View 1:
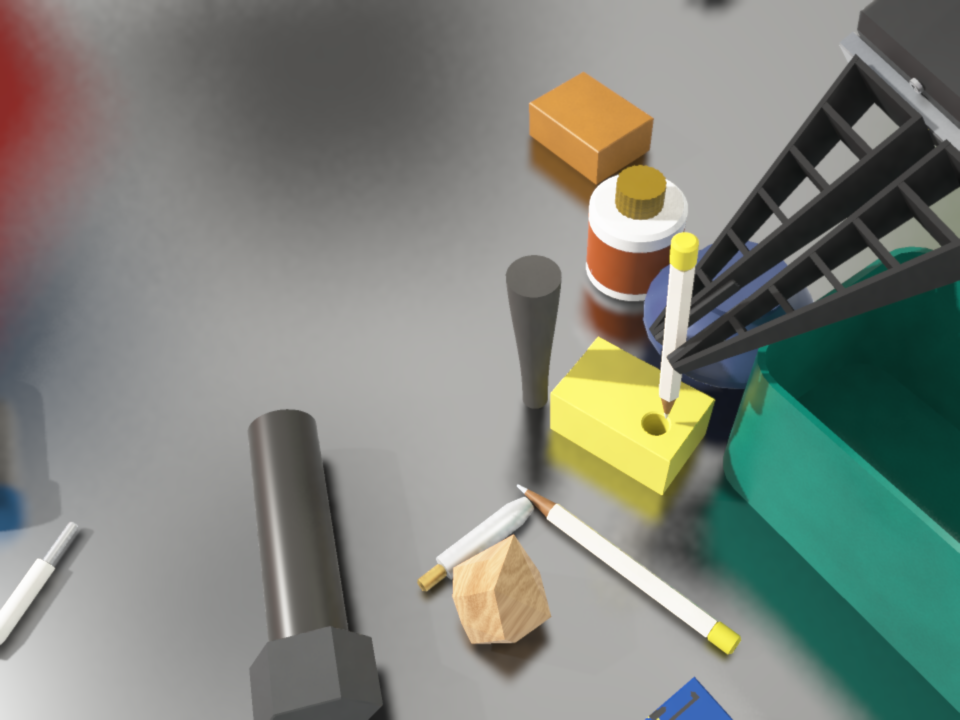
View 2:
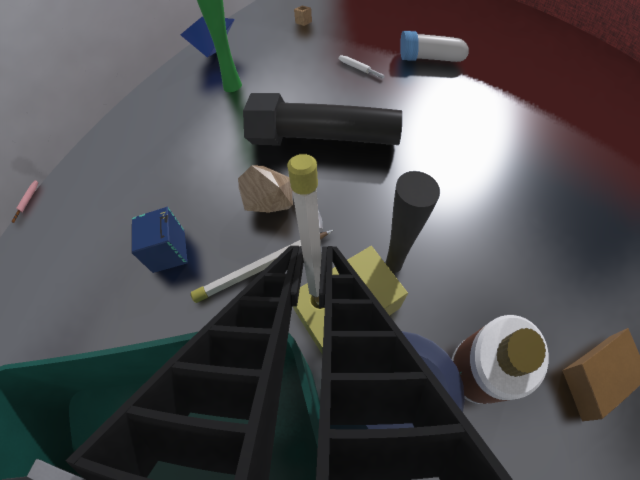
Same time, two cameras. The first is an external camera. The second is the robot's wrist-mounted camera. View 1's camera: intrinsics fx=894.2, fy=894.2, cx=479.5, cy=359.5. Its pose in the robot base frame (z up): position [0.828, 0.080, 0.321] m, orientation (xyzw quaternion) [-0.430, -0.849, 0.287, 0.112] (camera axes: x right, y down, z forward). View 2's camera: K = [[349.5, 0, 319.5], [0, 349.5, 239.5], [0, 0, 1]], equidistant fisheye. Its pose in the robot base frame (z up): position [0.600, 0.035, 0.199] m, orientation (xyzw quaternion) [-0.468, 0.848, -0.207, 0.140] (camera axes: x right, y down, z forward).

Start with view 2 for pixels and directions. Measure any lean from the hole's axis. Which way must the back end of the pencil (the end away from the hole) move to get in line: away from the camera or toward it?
Toward it
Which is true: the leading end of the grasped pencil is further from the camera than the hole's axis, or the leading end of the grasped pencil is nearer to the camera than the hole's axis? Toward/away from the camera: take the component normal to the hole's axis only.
nearer
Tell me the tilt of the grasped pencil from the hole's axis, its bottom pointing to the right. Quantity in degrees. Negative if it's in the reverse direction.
-1
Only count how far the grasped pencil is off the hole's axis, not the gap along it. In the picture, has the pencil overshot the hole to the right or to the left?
It has overshot to the left.
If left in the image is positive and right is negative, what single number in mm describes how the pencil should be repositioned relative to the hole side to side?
-1.3 mm
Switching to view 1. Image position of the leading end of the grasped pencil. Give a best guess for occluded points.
(666, 418)
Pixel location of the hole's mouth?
(656, 423)
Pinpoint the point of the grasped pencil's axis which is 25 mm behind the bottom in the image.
(670, 381)
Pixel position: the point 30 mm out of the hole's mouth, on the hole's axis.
(664, 378)
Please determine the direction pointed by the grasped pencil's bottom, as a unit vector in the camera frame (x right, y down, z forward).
[0.11, 0.57, 0.82]
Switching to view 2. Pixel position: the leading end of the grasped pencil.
(318, 303)
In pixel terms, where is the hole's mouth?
(320, 299)
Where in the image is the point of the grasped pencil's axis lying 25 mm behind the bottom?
(315, 282)
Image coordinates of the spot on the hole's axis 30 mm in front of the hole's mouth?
(317, 276)
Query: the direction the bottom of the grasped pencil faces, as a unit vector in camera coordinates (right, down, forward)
[0.04, 0.53, 0.85]
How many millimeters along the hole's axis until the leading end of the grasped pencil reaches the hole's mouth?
3.1 mm
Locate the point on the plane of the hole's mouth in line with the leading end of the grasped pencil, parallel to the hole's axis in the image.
(318, 305)
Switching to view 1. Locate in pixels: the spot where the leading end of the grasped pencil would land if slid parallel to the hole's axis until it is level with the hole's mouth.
(665, 422)
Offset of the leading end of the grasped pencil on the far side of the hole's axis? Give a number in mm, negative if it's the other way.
1.4
